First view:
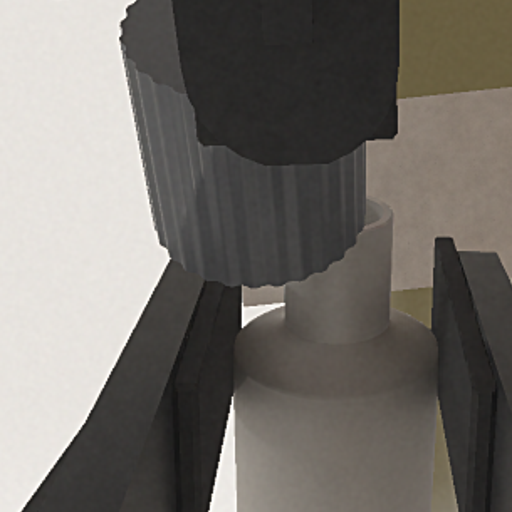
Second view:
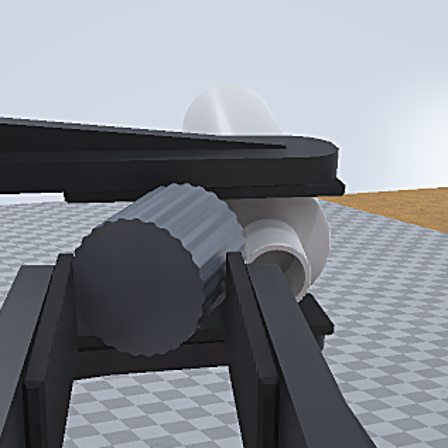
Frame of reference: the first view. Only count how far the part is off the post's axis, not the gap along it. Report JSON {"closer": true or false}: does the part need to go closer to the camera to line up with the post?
{"closer": false}
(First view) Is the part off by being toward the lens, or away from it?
Toward the lens, 13 mm.
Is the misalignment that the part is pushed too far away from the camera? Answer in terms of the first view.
No
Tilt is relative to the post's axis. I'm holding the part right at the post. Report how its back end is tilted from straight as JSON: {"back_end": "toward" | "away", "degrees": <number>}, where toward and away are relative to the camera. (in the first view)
{"back_end": "toward", "degrees": 21}
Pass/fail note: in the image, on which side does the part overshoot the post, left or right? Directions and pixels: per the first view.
Left
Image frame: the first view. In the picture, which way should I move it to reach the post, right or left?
right
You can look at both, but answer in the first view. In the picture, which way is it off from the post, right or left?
left
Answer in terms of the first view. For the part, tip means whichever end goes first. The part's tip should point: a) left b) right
a
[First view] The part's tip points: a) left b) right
b
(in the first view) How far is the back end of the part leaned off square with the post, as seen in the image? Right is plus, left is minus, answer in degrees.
-2°
